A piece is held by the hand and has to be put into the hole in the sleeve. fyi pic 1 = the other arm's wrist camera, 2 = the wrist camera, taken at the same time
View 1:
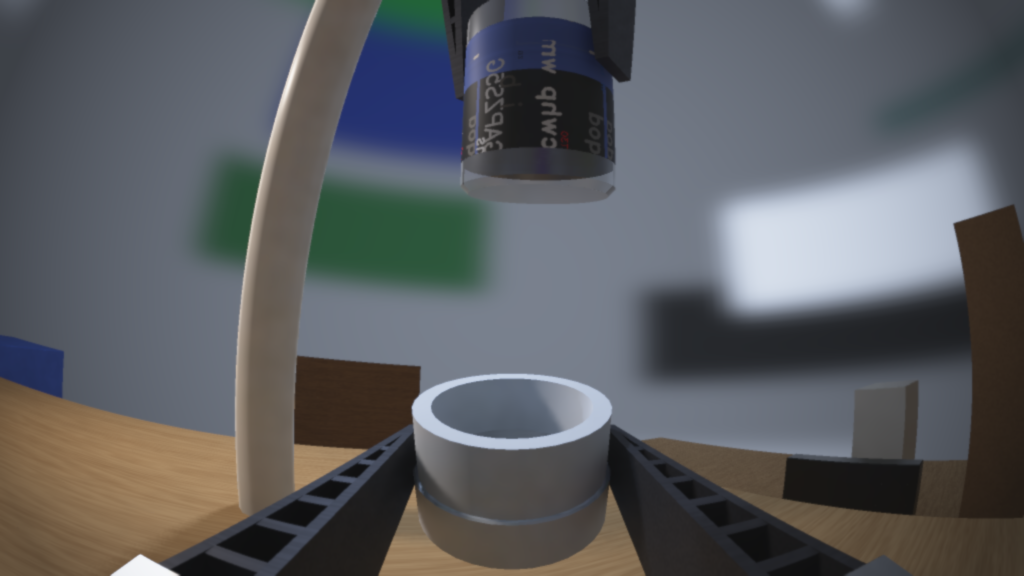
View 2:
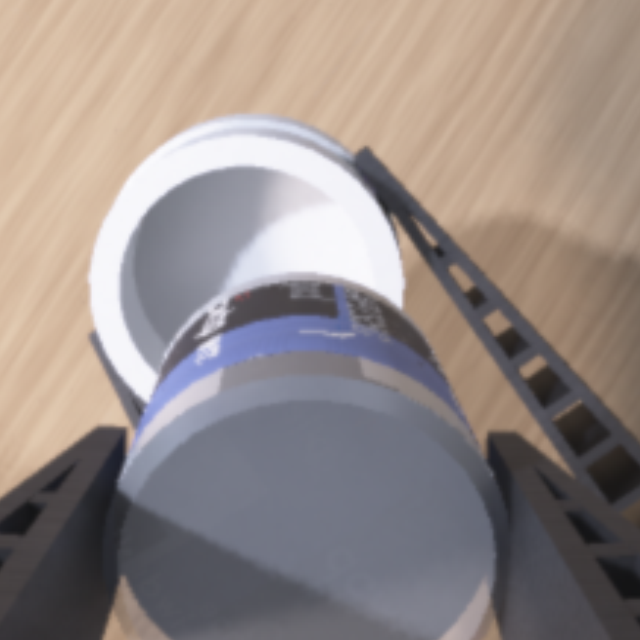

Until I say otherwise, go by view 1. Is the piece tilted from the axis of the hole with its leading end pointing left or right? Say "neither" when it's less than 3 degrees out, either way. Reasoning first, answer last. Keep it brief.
Leading end at (538, 195)
50 mm back along its center line: (538, 37)
If it were straight, that would be at (535, 37)
The difference has a component of 2.9 px right
At about 3.32 px/mm, that's 2.9 / 3.32 = 0.9 mm
Its back end leans asin(0.9 / 50) = 1° that way, so its leading end points left
=> neither

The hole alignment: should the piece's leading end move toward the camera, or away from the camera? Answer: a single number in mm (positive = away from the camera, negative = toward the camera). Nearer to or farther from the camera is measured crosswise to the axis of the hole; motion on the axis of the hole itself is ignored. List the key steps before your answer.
View 1: leading end at (538, 195), hole at (512, 403)
View 2: leading end at (300, 408), hole at (245, 291)
Let g be the gap along the axis, d the offset away from view 1's camera, and s the offset to the right in view 1
s ≈ 7.5 mm
In view 1 it looks 55.1 mm out along the axis: 0.93 g + 0.37 d - 0.01 s = 55.1
In view 2 it looks 15.4 mm out along the axis: 0.23 g - 0.68 d - 0.69 s = 15.4
Solving: g = 62.9 mm, d = -9.0 mm
=> 9.0

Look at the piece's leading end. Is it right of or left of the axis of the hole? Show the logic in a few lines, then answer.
Leading end at (538, 195), hole at (512, 403)
Gap along the axis ≈ 62.8 mm
Pushed straight in, it lands at (536, 414)
Its miss has a component of 24.5 px right
Scale that way ≈ 3.28 px/mm
Offset = 24.5 / 3.28 = 7.5 mm
=> right
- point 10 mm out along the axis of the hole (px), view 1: (512, 373)
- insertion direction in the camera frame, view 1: [0.00, 1.00, 0.09]
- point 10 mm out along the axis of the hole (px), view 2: (243, 303)
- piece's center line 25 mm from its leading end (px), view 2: (303, 470)
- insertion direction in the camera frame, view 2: [0.02, 0.00, 1.00]
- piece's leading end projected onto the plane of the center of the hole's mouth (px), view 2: (301, 308)

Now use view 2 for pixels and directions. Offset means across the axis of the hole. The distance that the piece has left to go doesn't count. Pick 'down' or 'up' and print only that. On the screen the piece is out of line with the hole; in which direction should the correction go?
up

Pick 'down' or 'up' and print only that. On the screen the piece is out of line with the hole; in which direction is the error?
down
